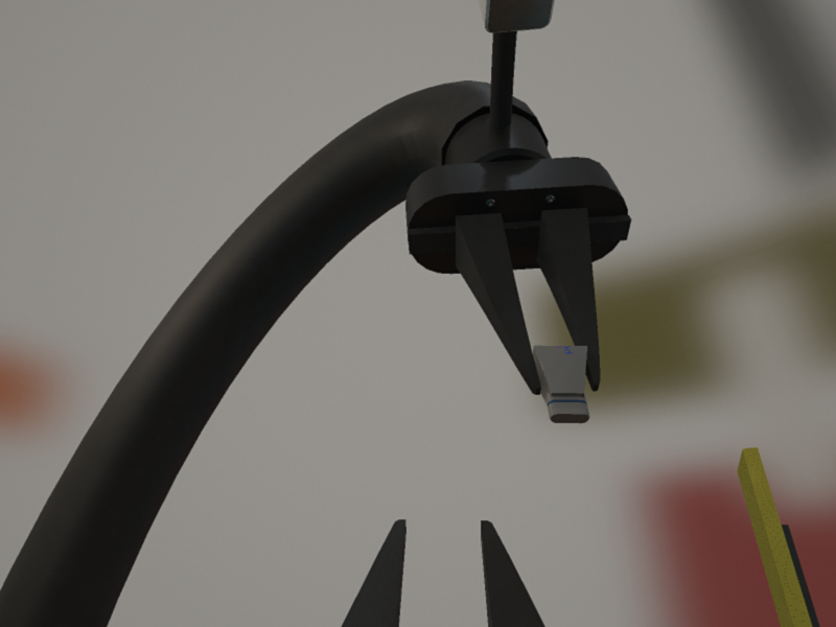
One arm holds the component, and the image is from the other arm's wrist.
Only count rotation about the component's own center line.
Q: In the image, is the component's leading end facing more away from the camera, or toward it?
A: Toward
